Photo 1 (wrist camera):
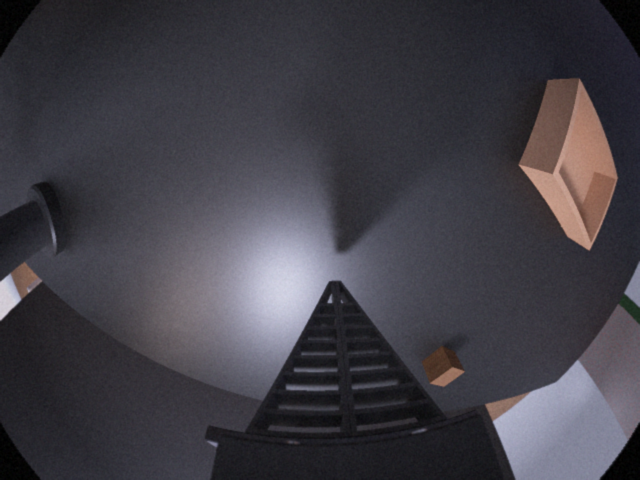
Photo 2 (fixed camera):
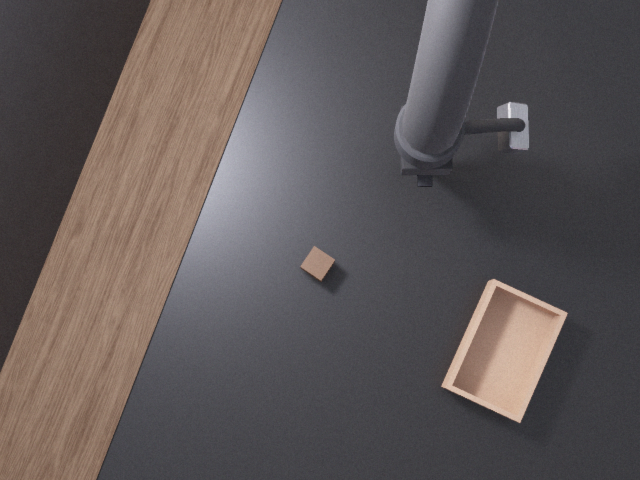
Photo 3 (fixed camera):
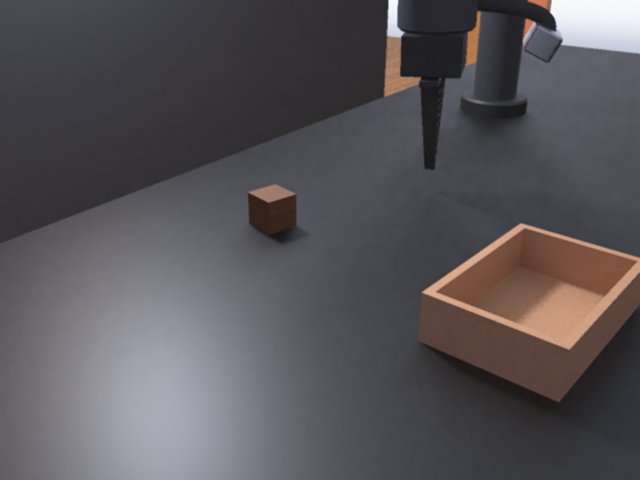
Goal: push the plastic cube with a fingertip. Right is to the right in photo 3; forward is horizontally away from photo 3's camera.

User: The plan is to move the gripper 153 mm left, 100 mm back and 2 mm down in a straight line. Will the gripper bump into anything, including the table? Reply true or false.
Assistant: true
